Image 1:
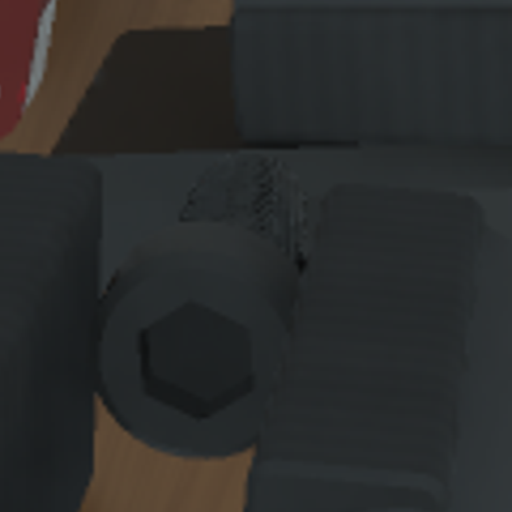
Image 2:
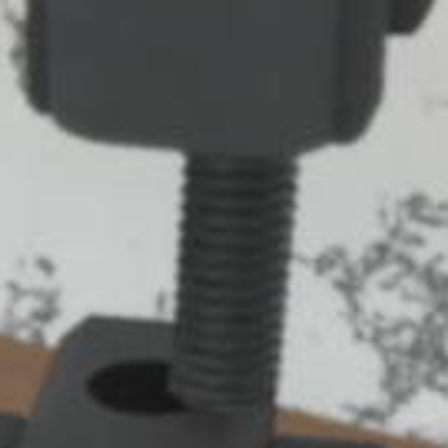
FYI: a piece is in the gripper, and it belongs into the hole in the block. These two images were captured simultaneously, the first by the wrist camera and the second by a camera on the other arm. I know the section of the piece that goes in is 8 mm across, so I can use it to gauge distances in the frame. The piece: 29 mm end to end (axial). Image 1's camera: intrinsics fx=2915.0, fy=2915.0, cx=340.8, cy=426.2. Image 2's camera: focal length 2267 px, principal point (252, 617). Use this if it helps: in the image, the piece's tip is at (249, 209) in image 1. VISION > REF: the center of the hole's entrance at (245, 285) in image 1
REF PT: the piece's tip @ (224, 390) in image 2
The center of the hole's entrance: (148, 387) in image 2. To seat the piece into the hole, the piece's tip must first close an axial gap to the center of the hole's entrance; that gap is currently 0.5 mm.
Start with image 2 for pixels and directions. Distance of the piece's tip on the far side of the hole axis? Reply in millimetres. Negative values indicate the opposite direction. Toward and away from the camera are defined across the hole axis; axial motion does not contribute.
-1
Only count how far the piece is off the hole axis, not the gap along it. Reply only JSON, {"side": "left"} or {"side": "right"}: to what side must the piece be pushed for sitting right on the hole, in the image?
{"side": "left"}
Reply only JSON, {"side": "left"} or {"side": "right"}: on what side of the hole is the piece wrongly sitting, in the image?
{"side": "right"}
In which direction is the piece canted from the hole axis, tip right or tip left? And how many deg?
Left, 2°
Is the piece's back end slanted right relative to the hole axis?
Yes
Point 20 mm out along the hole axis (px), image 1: (208, 401)
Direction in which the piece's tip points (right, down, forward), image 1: [0.07, -0.36, 0.93]
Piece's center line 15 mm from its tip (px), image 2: (239, 190)
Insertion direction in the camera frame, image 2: [-0.05, 0.84, 0.53]
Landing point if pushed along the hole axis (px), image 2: (223, 397)
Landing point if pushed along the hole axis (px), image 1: (249, 207)
